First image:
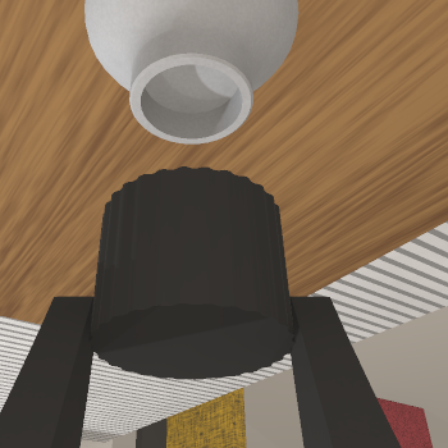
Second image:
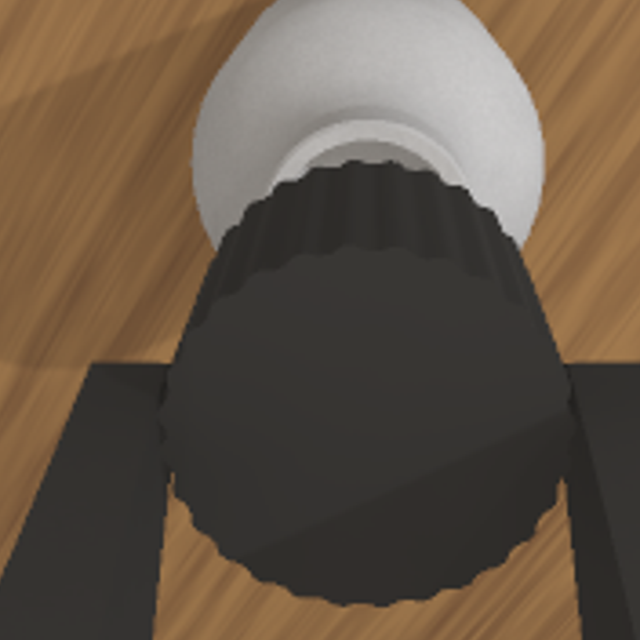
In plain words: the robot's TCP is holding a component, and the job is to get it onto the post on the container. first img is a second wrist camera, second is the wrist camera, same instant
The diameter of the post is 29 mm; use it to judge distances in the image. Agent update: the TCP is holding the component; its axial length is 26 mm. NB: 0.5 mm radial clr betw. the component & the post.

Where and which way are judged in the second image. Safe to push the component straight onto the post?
Yes. It's lined up and straight, so slide it straight on.
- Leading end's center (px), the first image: (191, 222)
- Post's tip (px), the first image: (191, 104)
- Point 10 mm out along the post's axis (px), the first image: (191, 136)
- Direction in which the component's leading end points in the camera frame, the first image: [0.00, -0.81, 0.58]
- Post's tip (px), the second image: (368, 227)
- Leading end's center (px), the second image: (367, 321)
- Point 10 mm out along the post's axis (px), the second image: (368, 252)
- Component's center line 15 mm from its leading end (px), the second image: (367, 385)
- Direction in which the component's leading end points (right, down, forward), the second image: [0.00, -0.27, 0.96]
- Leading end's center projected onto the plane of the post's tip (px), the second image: (367, 225)
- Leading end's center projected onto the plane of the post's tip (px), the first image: (191, 105)
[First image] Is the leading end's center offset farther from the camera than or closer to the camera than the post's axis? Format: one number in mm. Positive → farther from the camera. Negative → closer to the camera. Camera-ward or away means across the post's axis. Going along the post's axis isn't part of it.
0.3
